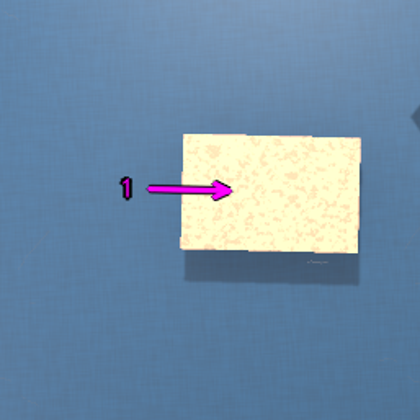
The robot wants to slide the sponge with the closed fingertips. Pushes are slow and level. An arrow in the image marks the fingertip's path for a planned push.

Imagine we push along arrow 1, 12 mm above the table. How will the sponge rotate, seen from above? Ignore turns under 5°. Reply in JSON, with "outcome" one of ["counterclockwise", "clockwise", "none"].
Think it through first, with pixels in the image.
The push goes from (150, 188) to (228, 190).
In the image, it goes mostly right.
The center of mass is at (271, 191).
The push's line passes through the center of mass.
Pushing right, through the center of mass, slides it with almost no turn.
Answer: {"outcome": "none"}
